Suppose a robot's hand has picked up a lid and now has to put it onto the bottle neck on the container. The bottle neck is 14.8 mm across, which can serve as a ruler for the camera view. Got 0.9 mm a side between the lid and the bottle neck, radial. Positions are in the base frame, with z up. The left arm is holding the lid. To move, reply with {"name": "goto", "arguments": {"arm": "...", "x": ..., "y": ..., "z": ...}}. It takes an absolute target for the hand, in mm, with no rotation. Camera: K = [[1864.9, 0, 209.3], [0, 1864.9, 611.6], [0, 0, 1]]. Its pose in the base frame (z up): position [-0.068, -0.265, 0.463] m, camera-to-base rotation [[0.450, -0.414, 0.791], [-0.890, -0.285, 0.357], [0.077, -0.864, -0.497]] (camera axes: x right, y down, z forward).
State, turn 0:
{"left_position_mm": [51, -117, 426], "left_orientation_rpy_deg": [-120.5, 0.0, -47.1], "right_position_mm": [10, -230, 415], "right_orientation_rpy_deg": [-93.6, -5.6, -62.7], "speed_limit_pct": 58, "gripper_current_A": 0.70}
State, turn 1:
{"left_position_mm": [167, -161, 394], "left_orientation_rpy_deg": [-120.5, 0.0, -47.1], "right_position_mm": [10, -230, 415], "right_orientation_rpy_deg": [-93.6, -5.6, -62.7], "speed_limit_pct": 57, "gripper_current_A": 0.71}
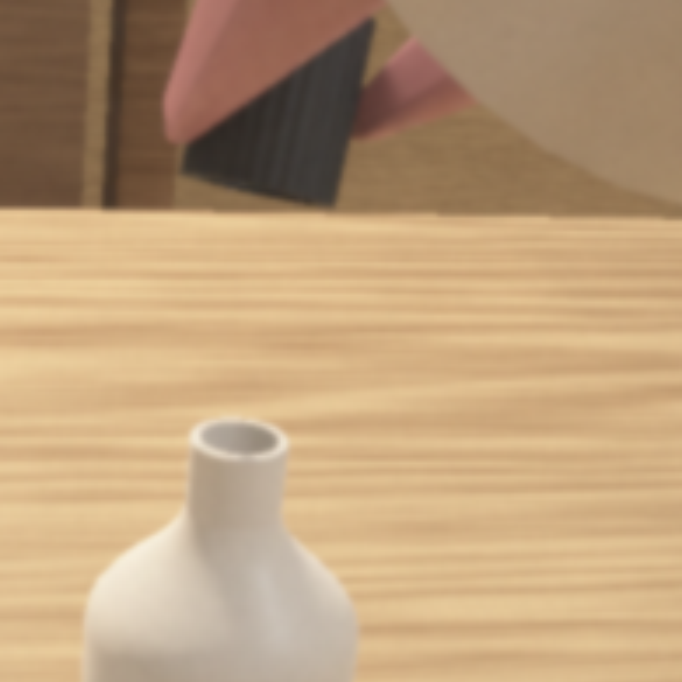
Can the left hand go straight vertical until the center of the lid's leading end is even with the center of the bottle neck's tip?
{"name": "goto", "arguments": {"arm": "left", "x": 167, "y": -161, "z": 357}}
